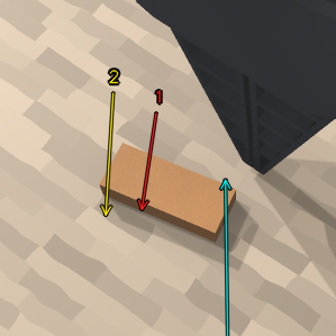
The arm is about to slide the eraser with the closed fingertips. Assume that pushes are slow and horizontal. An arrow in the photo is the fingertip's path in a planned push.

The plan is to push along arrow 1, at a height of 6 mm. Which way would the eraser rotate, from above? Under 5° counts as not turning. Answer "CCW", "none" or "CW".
CCW
